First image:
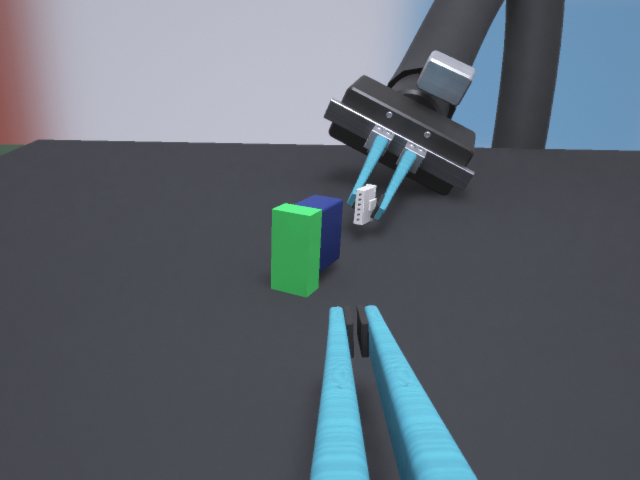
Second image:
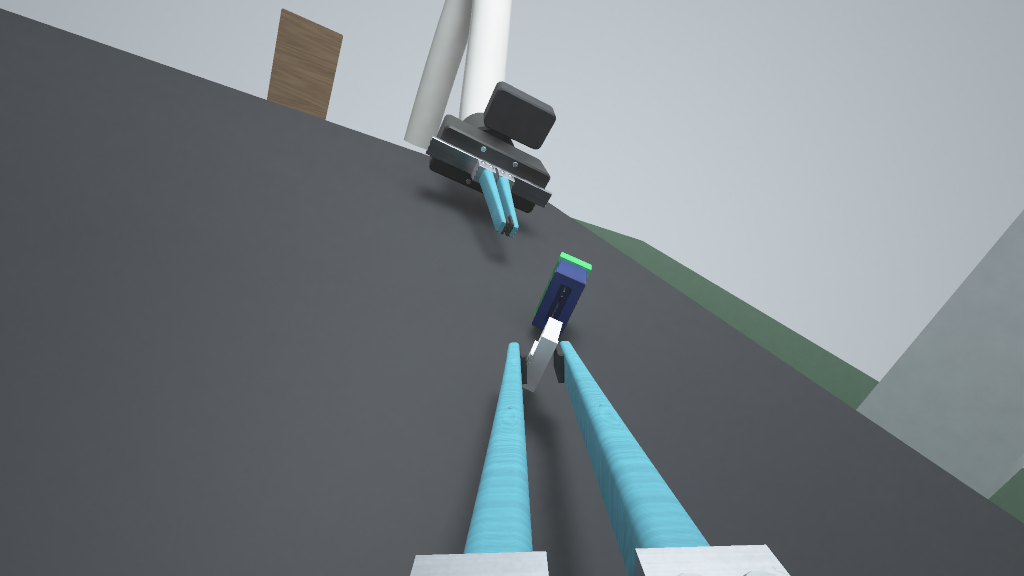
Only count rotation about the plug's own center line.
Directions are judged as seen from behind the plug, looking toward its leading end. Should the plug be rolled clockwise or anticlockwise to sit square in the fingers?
Anticlockwise
